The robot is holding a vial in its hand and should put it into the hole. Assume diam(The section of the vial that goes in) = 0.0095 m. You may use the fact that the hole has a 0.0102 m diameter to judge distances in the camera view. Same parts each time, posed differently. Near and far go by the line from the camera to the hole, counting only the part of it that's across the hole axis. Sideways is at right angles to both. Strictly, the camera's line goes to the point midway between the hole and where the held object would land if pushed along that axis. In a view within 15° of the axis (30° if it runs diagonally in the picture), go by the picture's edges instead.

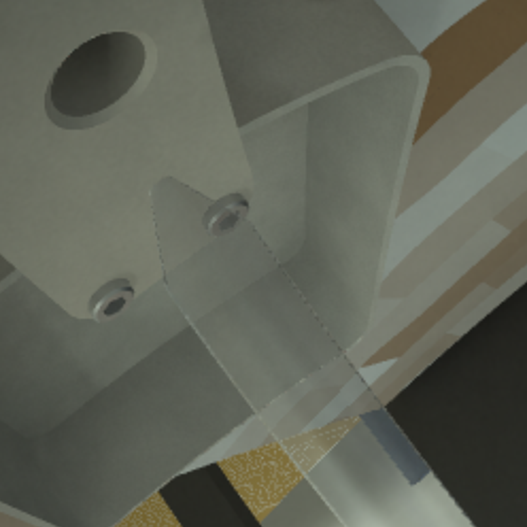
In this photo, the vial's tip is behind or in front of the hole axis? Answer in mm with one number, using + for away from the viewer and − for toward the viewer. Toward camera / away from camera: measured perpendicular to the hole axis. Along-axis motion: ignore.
1.6
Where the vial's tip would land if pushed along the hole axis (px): (104, 90)

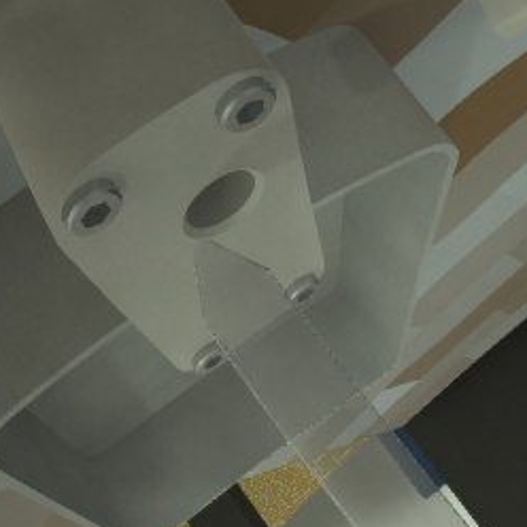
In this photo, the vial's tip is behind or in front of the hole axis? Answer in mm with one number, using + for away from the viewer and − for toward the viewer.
-6.6
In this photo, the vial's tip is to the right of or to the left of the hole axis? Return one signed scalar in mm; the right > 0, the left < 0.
-4.9
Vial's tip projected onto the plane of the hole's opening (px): (176, 205)

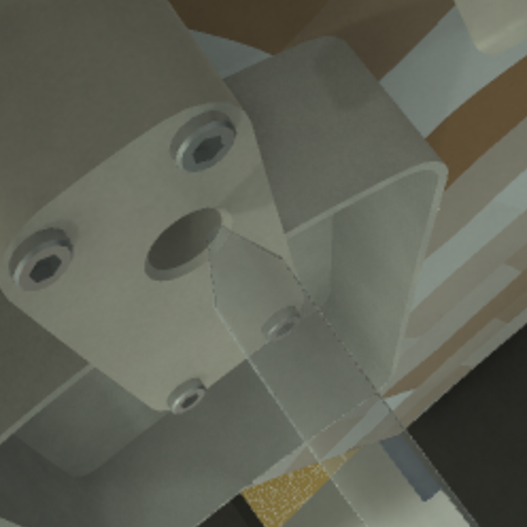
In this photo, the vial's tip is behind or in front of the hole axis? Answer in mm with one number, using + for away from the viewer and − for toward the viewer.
-2.2
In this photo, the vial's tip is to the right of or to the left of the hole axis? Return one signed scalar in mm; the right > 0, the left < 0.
3.4
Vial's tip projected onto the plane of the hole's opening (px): (207, 220)

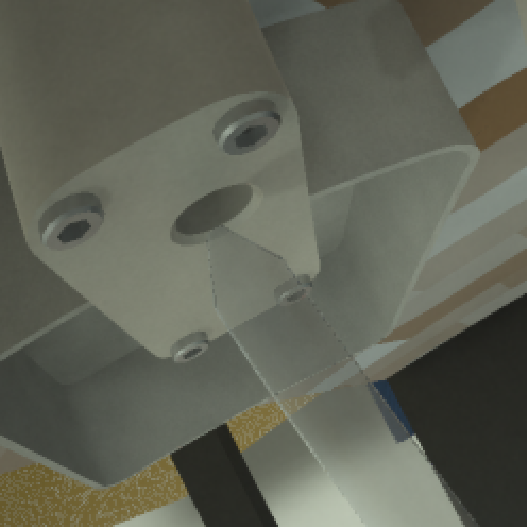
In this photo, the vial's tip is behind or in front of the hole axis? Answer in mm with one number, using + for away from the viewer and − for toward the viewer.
-1.8
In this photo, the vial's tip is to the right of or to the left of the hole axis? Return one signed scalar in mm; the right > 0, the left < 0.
-0.9
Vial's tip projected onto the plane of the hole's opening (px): (207, 212)

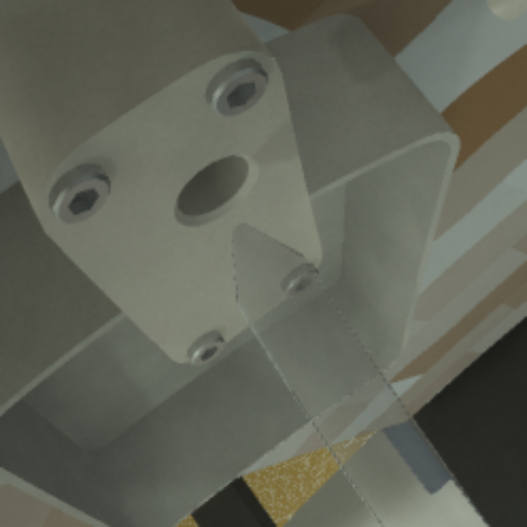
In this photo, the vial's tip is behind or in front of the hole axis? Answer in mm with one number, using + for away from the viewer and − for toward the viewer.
-1.5
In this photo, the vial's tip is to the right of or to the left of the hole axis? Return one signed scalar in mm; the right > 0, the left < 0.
-0.3
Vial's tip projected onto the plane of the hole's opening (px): (211, 187)

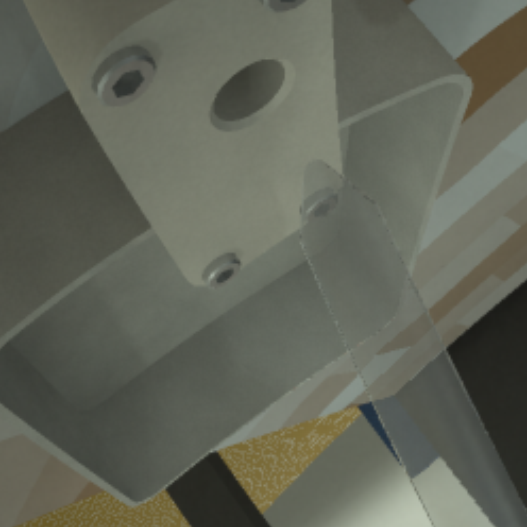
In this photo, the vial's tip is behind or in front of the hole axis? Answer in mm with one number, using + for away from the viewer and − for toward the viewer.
-2.3
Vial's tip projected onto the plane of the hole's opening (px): (252, 82)

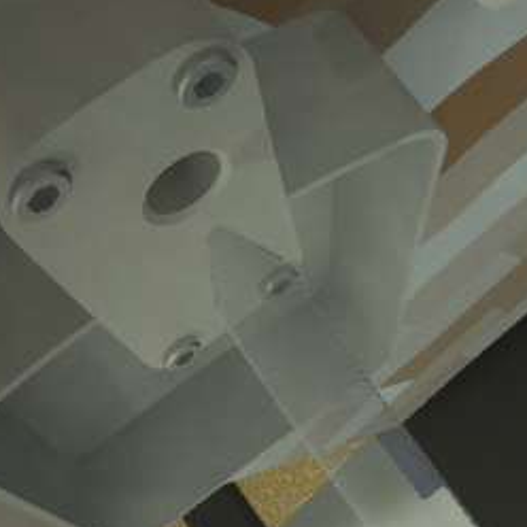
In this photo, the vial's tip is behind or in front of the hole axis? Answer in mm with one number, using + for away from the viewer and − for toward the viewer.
0.0
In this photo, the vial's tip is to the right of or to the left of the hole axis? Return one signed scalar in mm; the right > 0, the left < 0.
0.0
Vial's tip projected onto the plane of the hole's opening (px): (187, 188)

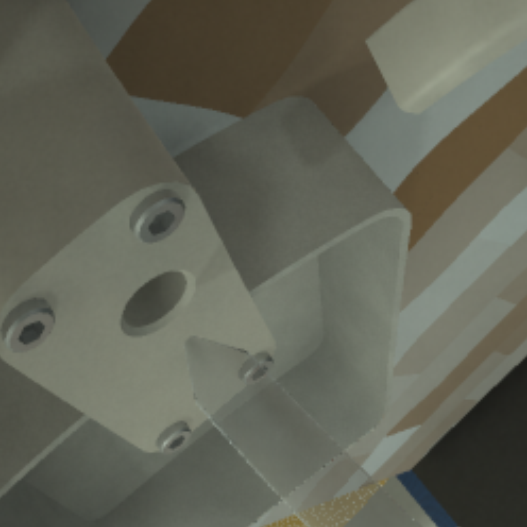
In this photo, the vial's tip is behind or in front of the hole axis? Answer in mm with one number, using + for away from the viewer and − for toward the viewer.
1.9
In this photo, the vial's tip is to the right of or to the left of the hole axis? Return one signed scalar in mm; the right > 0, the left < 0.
0.8
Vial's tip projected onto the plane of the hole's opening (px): (166, 306)
